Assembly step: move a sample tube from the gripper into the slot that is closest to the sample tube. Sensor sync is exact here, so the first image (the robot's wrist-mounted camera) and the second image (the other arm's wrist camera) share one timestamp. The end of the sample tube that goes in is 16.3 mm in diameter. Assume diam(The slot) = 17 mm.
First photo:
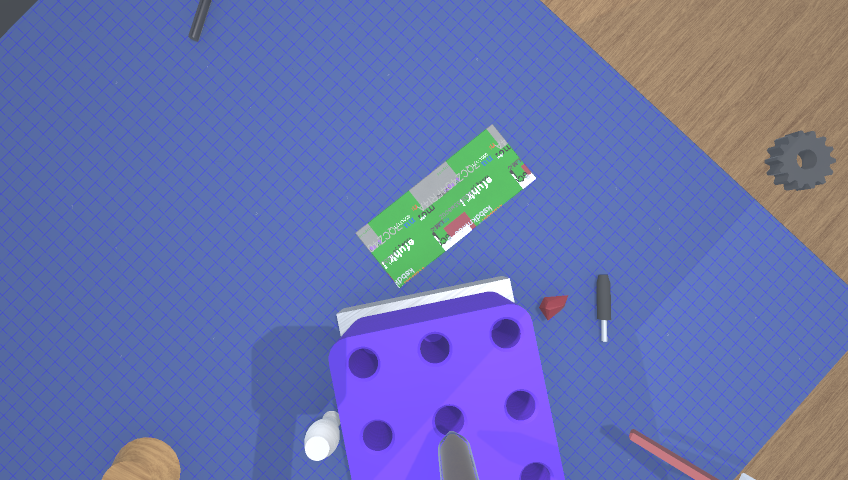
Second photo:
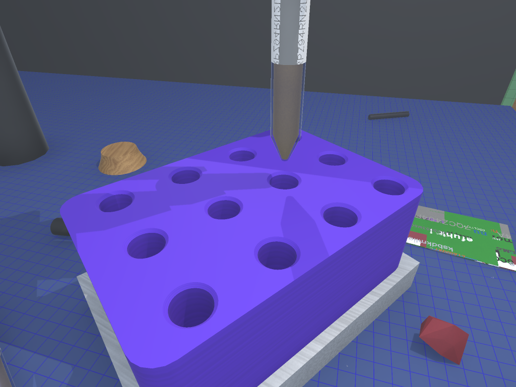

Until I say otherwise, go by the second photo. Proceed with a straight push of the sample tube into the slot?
Yes. It's lined up and straight, so push it straight in.
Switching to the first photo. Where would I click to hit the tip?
(451, 434)
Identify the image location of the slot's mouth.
(449, 422)
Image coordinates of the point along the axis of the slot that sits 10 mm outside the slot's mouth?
(451, 431)
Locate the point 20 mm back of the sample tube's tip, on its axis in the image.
(455, 457)
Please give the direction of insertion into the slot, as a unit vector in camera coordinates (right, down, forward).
[-0.01, 0.02, 1.00]
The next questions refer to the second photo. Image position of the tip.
(284, 159)
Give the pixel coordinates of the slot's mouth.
(284, 179)
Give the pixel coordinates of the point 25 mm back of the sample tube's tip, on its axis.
(286, 116)
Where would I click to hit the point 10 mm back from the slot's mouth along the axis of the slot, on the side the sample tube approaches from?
(284, 164)
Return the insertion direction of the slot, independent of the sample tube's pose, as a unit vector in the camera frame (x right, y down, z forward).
[0.01, 0.82, 0.57]
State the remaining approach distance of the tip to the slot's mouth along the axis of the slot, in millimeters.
13.3 mm
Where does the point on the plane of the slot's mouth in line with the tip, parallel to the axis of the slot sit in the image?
(283, 179)
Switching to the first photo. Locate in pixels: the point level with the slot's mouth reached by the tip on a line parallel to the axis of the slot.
(449, 422)
